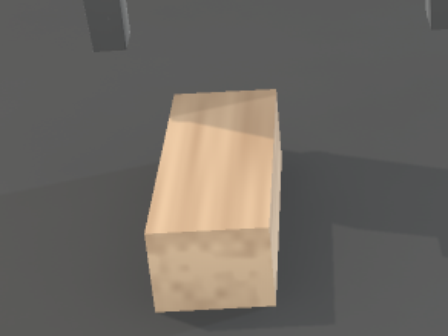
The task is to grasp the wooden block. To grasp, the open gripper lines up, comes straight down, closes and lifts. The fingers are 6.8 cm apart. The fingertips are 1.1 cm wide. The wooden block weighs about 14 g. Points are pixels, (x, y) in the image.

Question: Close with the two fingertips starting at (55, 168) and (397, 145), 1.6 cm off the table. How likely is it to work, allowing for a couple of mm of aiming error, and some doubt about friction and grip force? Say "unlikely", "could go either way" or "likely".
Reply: could go either way
